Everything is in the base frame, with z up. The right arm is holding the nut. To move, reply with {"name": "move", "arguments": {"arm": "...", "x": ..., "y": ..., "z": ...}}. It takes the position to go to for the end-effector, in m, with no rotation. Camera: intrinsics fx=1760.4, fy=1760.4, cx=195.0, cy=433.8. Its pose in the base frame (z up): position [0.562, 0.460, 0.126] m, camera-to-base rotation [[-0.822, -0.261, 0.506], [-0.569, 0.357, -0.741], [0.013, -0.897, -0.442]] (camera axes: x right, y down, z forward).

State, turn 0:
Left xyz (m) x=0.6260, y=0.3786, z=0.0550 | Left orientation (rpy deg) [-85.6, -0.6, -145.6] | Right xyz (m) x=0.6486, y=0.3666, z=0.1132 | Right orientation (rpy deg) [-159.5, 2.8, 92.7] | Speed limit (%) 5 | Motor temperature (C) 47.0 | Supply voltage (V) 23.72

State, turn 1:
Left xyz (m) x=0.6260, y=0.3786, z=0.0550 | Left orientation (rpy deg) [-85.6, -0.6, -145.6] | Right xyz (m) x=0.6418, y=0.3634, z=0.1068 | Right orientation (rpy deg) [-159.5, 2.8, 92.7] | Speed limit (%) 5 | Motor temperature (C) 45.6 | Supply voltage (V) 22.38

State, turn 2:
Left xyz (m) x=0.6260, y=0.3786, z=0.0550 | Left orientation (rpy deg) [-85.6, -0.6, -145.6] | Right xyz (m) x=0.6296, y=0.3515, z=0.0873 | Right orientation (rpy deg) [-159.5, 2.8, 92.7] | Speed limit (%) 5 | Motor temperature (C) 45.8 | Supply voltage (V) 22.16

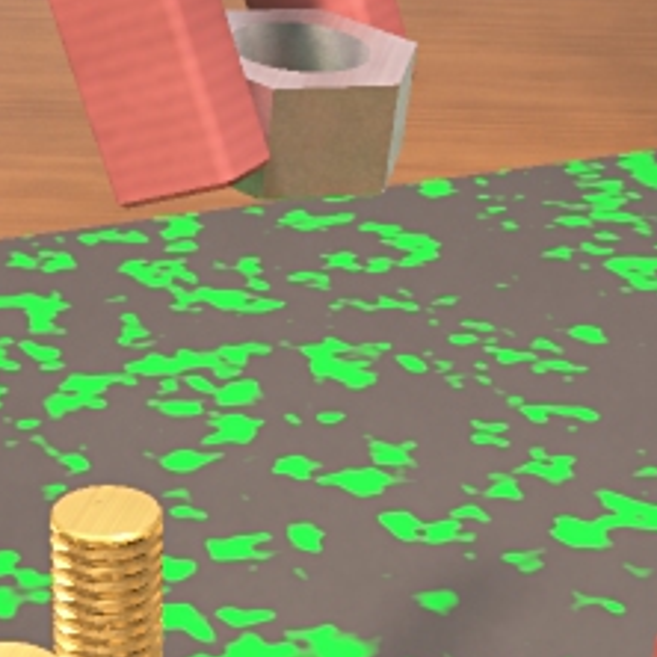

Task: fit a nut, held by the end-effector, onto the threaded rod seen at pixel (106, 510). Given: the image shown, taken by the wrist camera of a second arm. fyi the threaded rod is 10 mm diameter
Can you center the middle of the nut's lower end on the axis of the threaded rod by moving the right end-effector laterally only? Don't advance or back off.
{"name": "move", "arguments": {"arm": "right", "x": 0.6444, "y": 0.3548, "z": 0.0873}}
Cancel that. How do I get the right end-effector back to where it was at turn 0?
{"name": "move", "arguments": {"arm": "right", "x": 0.6486, "y": 0.3666, "z": 0.1132}}
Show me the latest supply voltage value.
22.16 V
